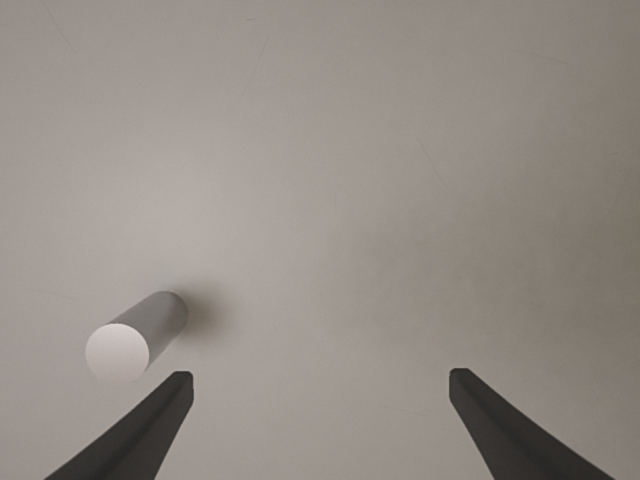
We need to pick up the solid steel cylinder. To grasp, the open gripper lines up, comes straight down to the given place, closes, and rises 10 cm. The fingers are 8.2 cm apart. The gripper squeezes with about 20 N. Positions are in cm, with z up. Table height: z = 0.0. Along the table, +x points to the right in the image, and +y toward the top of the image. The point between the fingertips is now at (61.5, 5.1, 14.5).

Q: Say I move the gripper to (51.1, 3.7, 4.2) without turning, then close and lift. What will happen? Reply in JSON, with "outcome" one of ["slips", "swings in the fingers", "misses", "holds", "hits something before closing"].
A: {"outcome": "holds"}

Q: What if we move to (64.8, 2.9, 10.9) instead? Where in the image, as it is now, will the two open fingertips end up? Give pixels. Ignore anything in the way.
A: (300, 403) and (503, 400)

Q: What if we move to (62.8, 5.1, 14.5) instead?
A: (232, 386) and (487, 384)

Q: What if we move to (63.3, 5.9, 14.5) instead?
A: (247, 362) and (504, 359)

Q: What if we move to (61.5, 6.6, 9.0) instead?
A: (225, 299) and (414, 297)
